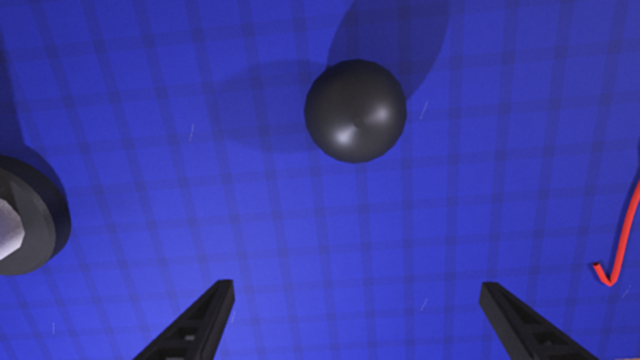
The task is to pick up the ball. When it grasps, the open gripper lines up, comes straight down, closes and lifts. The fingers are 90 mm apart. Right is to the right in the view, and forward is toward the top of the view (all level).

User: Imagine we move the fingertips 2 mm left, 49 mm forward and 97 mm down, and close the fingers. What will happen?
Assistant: It's held firmly, and lifts cleanly.
